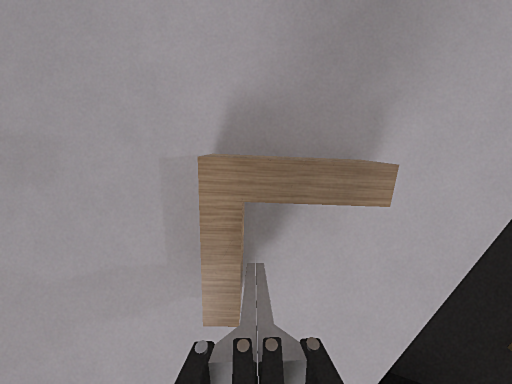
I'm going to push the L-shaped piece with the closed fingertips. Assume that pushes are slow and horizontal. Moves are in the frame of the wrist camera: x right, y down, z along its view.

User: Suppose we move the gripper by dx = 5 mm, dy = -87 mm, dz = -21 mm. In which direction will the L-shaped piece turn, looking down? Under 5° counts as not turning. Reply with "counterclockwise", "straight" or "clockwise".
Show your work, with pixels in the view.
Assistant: The push goes from (255, 275) to (265, 129).
In the view, it goes mostly up.
The center of mass is at (260, 212).
The push's line passes through the center of mass.
Pushing up, through the center of mass, slides it with almost no turn.
Answer: straight

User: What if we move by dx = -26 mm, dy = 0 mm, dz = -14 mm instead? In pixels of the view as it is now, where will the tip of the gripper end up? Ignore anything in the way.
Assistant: (210, 286)

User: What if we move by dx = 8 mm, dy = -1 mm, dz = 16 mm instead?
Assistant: (266, 264)

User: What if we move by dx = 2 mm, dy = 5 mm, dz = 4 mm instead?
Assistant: (258, 280)

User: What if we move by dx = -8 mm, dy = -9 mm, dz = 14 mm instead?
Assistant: (244, 253)

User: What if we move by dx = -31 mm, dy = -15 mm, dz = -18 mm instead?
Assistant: (198, 263)

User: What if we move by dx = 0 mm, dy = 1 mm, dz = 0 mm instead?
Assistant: (255, 276)

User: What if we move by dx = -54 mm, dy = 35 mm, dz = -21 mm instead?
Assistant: (155, 358)
